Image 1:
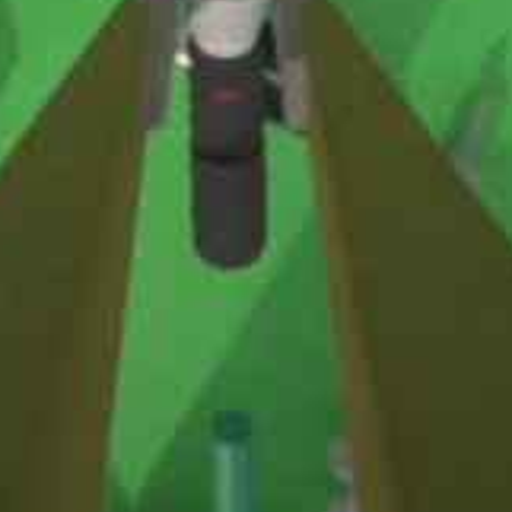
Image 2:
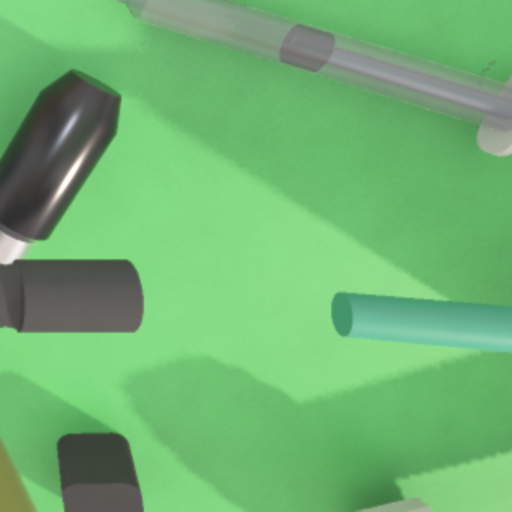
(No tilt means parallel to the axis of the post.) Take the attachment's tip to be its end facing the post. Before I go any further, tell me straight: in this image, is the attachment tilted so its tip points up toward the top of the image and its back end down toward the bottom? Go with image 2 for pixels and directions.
Yes
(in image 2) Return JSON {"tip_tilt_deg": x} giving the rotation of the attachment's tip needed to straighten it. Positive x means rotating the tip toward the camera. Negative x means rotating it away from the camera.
{"tip_tilt_deg": 10}
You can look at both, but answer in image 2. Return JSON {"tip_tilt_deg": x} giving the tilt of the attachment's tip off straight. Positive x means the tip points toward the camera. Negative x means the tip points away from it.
{"tip_tilt_deg": -10}
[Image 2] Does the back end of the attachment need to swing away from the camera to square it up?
Yes
